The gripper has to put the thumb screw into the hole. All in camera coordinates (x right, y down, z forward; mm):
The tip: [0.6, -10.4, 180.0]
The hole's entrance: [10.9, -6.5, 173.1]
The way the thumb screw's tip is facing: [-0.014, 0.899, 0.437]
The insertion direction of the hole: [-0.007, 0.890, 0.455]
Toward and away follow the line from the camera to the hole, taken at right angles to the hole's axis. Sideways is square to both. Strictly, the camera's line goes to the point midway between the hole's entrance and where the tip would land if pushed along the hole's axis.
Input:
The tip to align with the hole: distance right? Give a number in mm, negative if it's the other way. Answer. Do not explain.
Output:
+10.5

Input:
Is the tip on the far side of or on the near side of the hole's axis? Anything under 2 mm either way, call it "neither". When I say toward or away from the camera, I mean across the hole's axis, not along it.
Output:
far side

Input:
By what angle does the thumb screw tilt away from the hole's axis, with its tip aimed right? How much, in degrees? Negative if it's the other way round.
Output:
0

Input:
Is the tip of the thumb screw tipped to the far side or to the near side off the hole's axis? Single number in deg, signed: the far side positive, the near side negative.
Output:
-1
